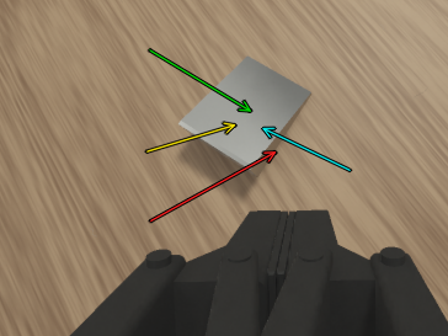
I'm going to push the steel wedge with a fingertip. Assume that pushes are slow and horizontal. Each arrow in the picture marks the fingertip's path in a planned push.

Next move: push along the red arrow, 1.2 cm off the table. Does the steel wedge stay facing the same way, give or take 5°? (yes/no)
no

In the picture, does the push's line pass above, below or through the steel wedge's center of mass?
Below it

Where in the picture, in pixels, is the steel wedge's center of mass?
[242, 120]

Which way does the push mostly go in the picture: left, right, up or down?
right
